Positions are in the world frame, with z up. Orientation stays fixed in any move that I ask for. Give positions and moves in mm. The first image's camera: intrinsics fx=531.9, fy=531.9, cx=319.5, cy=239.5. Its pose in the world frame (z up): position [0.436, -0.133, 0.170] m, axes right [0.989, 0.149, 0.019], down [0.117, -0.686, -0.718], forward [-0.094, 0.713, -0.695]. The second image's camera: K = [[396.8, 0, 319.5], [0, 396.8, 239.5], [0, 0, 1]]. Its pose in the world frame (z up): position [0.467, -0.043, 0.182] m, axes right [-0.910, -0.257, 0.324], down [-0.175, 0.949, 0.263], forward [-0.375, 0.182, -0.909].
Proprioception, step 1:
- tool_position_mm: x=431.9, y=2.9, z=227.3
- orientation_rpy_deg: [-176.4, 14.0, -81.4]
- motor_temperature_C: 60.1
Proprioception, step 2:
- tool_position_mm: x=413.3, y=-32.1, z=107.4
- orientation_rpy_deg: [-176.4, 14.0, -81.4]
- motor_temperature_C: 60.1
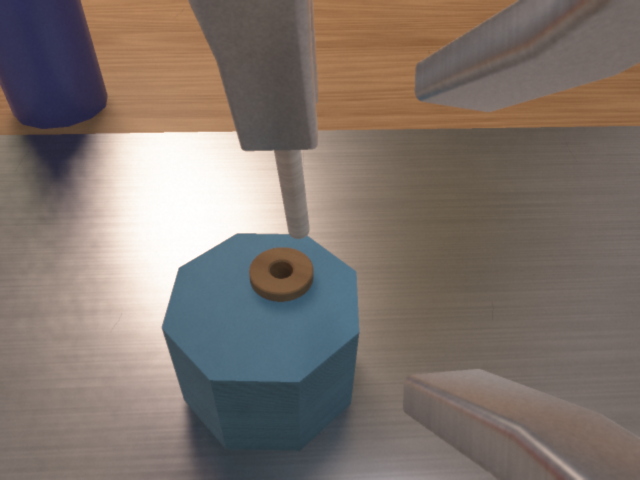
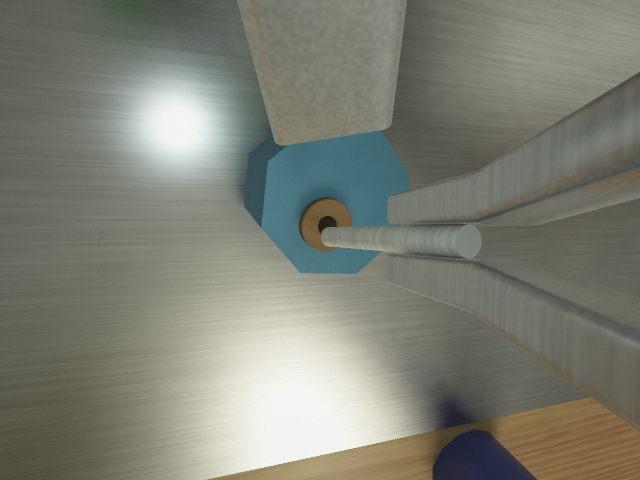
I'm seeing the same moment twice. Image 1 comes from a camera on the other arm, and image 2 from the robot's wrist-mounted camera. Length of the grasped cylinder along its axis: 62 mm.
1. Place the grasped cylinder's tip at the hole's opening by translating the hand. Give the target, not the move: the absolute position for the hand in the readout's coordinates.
x=407.6, y=-32.8, z=90.2

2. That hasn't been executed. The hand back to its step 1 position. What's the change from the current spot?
x=18.6, y=35.0, z=119.9

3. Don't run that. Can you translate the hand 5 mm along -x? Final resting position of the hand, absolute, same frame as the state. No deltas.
x=408.3, y=-32.1, z=107.4
